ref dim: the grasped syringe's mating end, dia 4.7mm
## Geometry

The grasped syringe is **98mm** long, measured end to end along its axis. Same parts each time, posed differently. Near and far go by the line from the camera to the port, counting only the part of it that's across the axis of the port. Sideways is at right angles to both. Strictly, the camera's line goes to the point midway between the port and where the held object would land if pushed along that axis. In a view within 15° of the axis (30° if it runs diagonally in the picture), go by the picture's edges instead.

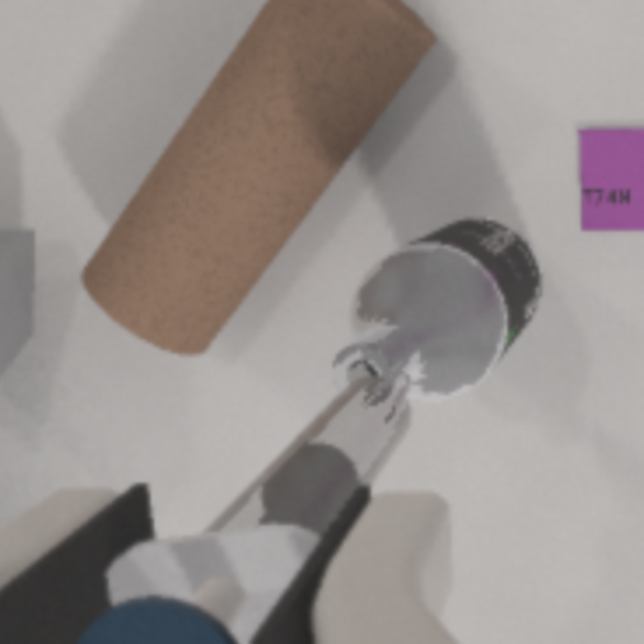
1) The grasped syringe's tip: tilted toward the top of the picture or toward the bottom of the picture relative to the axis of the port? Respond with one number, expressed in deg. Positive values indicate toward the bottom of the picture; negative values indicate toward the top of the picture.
-0.4

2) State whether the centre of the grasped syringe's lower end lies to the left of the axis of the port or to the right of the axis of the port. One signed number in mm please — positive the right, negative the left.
6.9

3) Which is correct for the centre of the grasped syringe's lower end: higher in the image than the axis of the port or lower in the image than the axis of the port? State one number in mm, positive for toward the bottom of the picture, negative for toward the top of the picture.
-0.1
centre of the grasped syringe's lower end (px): [399, 381]
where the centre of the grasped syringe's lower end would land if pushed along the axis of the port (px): [405, 376]
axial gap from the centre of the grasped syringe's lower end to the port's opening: 3.7 mm

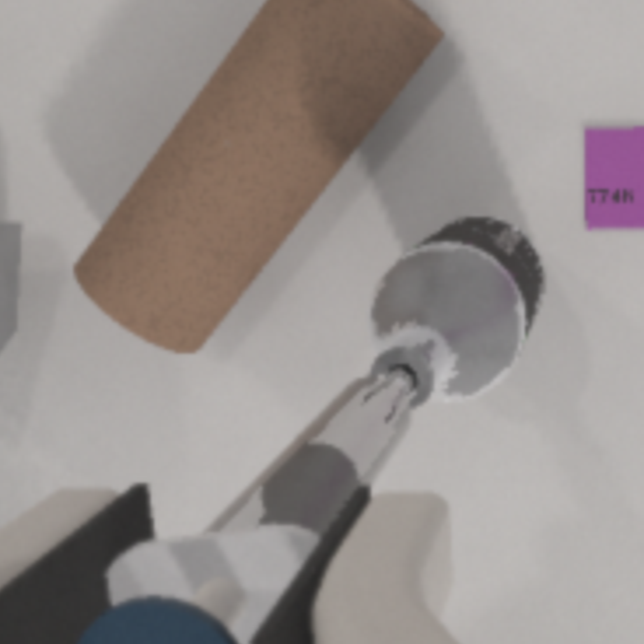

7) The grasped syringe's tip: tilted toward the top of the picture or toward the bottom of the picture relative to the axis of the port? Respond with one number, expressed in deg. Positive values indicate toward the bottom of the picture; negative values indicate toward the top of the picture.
0.0

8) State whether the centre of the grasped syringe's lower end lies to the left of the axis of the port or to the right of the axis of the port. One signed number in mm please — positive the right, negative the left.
0.0

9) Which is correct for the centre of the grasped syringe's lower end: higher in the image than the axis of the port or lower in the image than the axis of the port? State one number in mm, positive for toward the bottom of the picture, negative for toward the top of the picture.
0.0
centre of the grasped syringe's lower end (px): [399, 381]
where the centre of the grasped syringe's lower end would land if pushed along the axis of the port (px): [401, 379]
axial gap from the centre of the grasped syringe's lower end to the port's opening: 1.5 mm

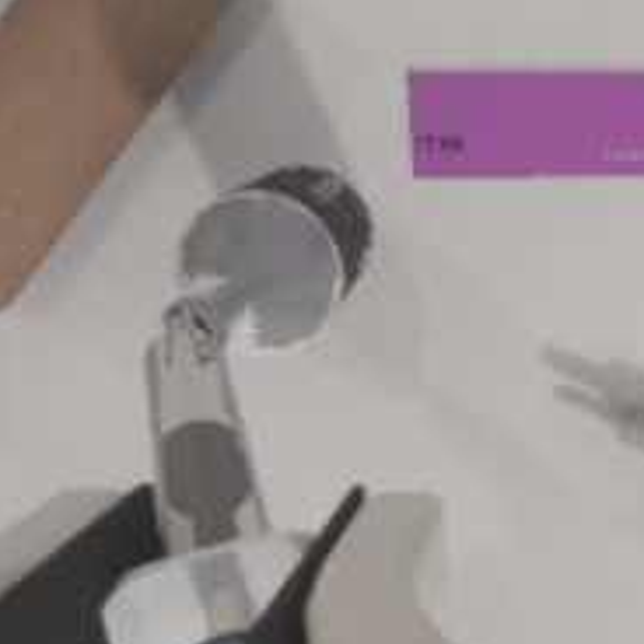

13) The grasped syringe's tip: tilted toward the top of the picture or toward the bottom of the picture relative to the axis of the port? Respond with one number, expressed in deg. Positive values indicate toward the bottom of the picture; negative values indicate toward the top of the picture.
-6.4

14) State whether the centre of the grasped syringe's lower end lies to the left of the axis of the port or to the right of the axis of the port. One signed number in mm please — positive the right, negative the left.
-0.9

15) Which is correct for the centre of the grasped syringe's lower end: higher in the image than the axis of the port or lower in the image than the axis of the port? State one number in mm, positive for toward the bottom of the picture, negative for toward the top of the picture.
-2.5
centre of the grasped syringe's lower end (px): [178, 320]
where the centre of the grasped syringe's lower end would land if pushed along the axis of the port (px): [185, 315]
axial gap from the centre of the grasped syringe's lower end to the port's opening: 3.9 mm

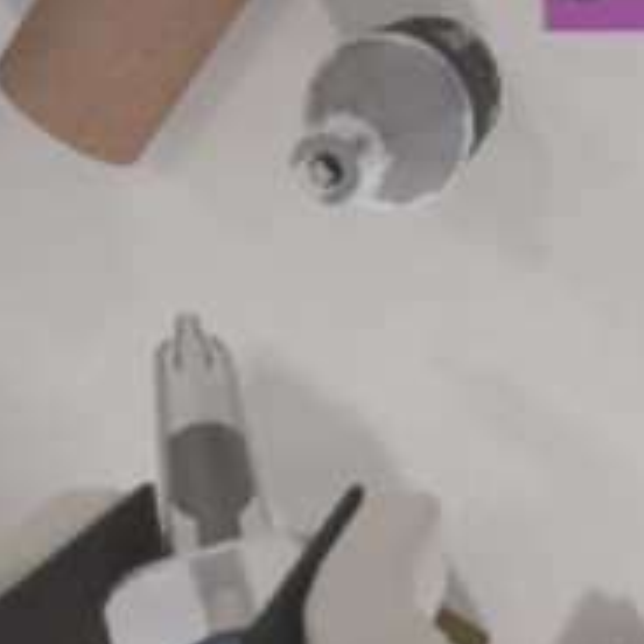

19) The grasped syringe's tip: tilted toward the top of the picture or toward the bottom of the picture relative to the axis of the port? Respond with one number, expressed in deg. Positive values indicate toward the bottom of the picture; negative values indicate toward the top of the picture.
-1.7

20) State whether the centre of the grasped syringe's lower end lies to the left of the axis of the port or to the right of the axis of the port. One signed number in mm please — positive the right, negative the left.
-21.1

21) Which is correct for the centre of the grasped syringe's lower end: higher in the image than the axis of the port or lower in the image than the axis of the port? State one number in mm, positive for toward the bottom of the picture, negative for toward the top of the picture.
20.9
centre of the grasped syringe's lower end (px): [187, 324]
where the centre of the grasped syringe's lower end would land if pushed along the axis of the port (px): [202, 312]
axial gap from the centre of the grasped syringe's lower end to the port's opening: 6.5 mm

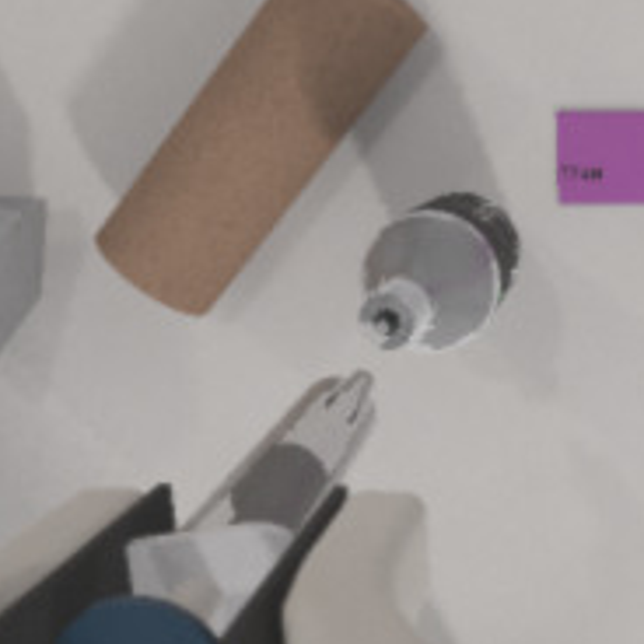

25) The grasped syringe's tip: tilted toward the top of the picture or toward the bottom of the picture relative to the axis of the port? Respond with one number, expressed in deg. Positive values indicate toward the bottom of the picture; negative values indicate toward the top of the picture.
0.0

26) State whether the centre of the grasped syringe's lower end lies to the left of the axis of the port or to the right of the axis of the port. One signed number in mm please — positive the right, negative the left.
2.5

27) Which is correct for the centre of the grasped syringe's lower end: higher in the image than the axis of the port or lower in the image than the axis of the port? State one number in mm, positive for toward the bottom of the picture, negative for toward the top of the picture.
3.2
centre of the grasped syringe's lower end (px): [362, 381]
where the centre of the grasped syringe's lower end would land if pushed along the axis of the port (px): [401, 340]
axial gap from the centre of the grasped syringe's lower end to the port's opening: 32.9 mm

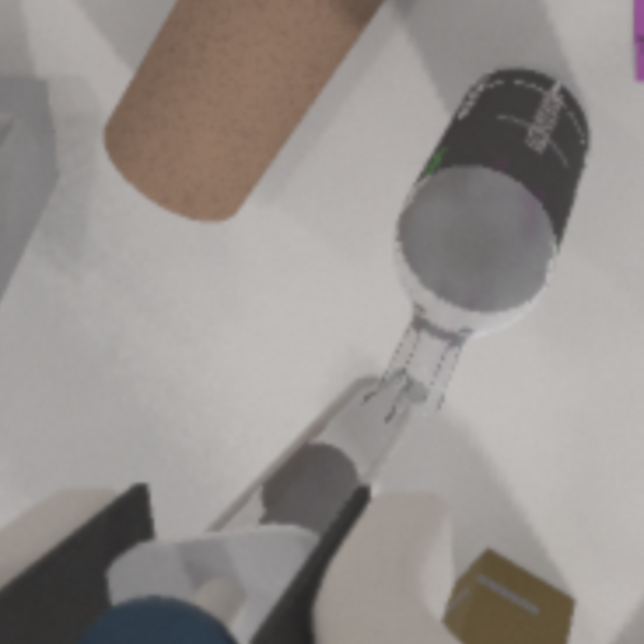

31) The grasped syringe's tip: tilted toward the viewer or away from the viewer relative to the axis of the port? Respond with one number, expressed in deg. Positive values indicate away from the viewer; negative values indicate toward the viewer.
20.3

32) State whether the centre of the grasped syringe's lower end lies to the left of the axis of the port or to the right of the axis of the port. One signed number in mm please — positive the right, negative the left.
-2.3

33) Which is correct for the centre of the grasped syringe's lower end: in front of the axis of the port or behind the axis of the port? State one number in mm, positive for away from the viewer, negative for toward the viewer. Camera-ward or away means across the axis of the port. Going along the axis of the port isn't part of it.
-1.4
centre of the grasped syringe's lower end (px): [399, 381]
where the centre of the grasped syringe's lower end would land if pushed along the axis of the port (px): [401, 378]
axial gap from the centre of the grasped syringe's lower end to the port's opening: 0.8 mm
